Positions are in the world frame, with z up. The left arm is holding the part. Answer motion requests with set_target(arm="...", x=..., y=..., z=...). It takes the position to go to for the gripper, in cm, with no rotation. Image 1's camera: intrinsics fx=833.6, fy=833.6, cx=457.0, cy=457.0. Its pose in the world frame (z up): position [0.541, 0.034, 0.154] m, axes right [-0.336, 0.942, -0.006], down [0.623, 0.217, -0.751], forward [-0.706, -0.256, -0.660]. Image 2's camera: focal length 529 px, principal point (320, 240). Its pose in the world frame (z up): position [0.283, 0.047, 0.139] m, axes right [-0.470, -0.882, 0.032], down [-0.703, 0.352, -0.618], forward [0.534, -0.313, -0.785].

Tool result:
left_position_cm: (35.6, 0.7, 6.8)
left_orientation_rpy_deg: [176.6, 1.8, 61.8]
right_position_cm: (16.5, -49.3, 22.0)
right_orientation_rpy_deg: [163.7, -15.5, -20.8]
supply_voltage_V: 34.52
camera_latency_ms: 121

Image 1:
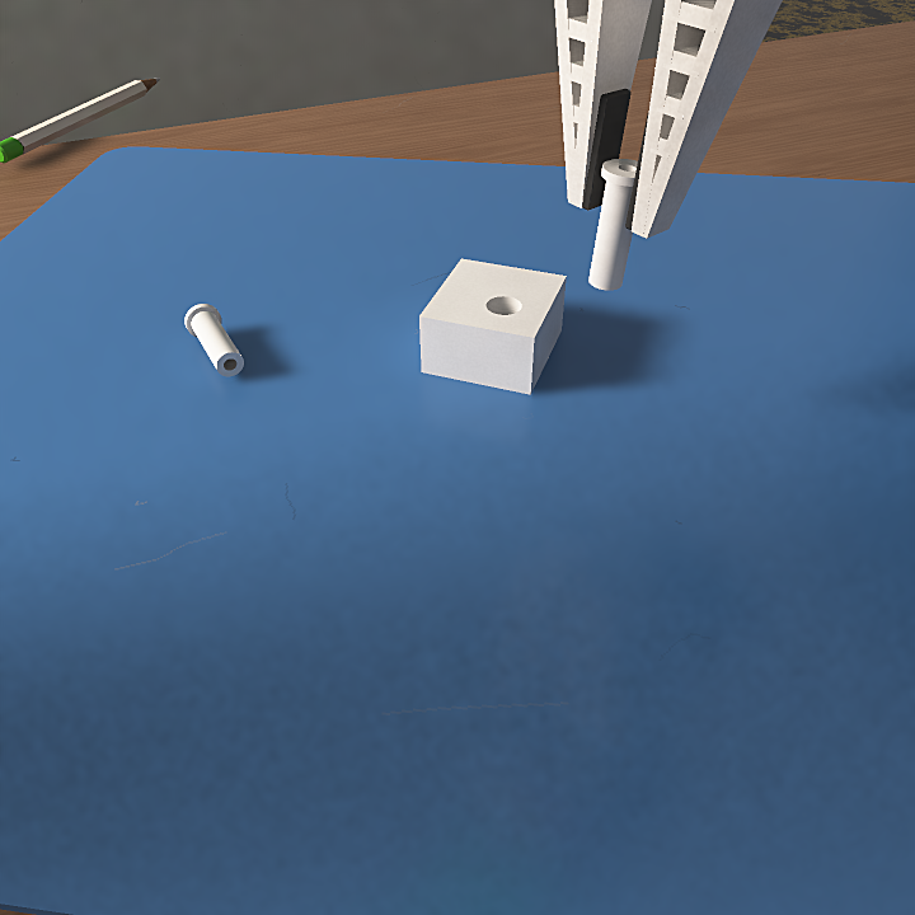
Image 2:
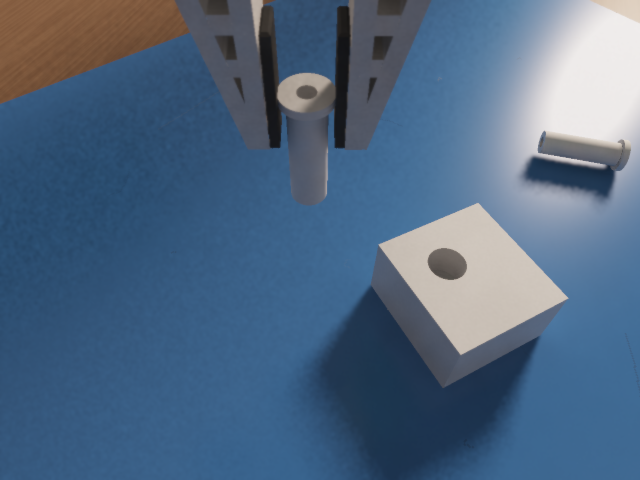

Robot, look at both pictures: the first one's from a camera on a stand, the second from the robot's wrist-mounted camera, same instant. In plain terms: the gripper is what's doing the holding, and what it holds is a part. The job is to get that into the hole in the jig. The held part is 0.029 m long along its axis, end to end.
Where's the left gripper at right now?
(35.6, 0.7, 6.8)
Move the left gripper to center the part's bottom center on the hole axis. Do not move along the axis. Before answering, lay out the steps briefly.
Now at (35.6, 0.7, 6.8)
Move by (-2.0, -3.1, 0.0)
x: 35.6 - 2.0 = 33.6
y: 0.7 - 3.1 = -2.4
z: 6.8 + 0.0 = 6.8
Answer: set_target(arm="left", x=33.6, y=-2.4, z=6.8)
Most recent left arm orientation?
[176.6, 1.8, 61.8]
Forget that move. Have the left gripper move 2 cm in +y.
set_target(arm="left", x=35.6, y=2.7, z=6.8)
